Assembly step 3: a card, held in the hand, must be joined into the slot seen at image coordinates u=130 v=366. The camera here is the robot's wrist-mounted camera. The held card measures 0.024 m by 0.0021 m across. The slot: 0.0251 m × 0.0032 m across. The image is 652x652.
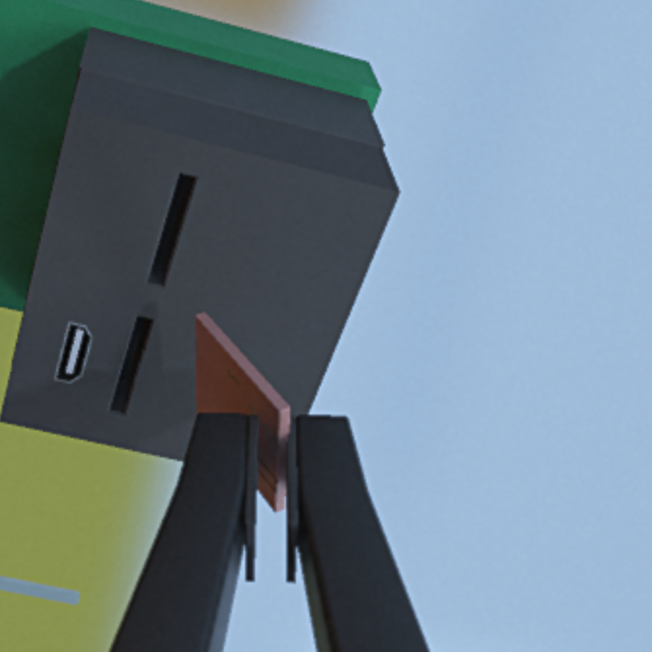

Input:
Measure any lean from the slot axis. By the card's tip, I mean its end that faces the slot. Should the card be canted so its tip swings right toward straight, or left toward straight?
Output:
Right

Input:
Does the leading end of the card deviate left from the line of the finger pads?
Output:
Yes

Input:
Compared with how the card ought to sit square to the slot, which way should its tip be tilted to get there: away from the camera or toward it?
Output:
Away from the camera

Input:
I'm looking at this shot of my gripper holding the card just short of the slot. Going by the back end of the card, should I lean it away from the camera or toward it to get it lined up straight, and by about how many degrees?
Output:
Toward the camera, 2°

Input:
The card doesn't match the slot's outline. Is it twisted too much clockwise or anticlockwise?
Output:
anticlockwise

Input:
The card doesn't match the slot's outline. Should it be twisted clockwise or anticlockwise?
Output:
clockwise

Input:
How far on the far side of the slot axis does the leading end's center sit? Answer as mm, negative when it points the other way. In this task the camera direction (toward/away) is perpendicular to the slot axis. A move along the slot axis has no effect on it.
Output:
-10.3

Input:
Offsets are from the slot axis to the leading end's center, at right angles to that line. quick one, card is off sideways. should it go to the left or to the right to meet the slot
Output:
to the left
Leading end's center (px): (200, 362)
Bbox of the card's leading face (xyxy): [194, 311, 204, 411]
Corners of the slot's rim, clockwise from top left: (137, 316), (152, 320), (123, 414), (109, 410)
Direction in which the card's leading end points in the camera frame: [-0.44, -0.49, 0.76]
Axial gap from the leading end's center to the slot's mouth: 12.6 mm
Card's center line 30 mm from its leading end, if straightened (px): (201, 461)
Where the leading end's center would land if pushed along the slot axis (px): (199, 328)
